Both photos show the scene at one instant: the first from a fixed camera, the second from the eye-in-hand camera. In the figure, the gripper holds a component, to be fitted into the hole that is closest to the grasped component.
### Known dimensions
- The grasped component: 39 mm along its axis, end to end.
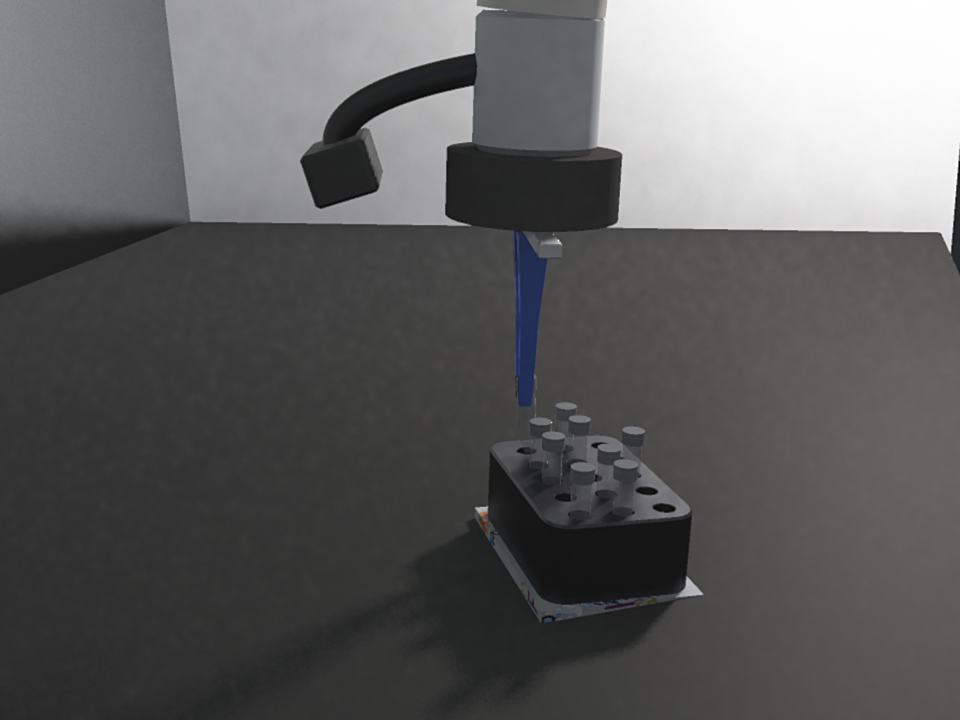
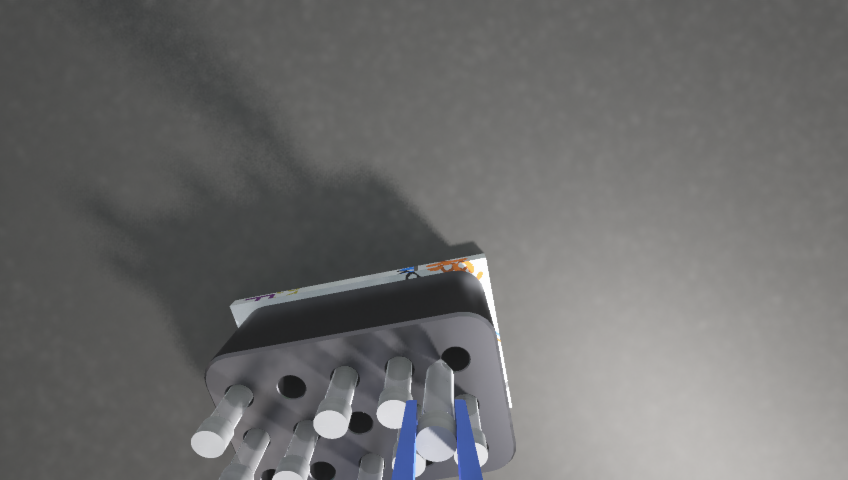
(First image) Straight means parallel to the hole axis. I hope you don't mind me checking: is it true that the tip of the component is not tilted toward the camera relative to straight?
Yes

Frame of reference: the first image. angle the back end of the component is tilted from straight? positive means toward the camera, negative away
+3°

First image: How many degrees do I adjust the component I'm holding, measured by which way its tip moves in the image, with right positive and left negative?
-4°

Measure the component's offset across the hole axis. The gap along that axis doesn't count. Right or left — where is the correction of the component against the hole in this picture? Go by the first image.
Left

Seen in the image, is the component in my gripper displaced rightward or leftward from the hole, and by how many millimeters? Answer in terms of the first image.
Rightward, 0.8 mm

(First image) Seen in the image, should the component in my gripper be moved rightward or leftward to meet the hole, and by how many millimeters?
Leftward, 0.8 mm

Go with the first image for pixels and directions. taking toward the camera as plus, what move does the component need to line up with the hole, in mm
-5.0 mm
